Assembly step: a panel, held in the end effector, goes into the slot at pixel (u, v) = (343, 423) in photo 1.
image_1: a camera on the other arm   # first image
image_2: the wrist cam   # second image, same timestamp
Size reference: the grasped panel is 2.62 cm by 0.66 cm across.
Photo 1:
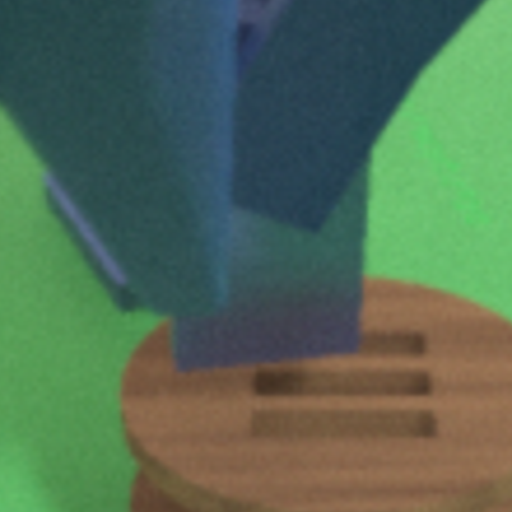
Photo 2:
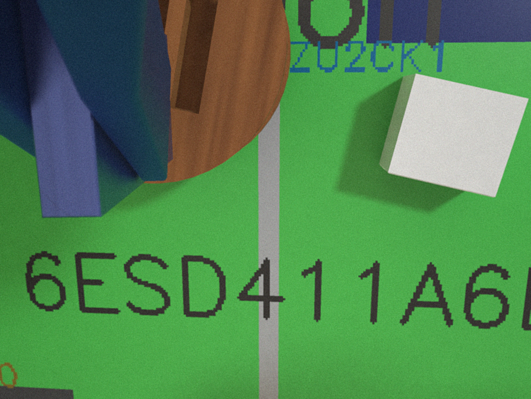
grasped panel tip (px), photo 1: (265, 349)
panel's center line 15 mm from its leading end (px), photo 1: (266, 264)
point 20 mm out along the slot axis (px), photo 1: (345, 305)
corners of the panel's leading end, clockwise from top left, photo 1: (170, 344), (348, 326), (358, 354), (176, 373)
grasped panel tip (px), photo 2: (154, 98)
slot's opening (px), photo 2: (193, 53)
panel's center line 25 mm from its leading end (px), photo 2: (125, 99)
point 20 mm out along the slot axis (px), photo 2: (168, 43)
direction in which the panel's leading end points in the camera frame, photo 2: [-0.04, -0.21, 0.98]
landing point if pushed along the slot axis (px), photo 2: (168, 98)
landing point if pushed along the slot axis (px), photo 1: (266, 407)
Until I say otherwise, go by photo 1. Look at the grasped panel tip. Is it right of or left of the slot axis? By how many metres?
left, 0.0113 m
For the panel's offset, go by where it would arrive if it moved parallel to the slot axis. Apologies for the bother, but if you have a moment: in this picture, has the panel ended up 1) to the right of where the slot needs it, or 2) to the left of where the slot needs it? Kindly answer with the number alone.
2
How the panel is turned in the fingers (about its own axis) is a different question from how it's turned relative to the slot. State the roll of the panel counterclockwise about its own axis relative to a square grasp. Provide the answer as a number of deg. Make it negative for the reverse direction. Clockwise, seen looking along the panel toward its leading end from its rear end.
0
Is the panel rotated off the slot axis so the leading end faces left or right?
left
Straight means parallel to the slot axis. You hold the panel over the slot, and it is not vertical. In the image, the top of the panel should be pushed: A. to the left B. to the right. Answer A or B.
A
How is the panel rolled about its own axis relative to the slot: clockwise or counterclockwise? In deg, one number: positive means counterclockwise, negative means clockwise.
12
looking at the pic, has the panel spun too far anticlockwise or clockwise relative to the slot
anticlockwise
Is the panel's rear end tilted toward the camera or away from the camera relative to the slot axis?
toward
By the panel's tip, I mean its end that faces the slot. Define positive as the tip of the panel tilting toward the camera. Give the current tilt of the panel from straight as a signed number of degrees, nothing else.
-7
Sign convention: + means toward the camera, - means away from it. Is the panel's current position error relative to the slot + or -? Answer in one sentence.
The error is -.
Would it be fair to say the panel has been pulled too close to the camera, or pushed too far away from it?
pushed
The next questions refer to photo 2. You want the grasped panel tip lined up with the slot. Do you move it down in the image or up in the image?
up
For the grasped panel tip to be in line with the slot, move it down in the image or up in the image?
up
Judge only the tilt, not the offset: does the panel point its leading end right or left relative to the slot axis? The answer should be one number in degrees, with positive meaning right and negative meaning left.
-7
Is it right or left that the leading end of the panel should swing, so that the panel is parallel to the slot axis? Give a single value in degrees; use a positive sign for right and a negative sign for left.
7
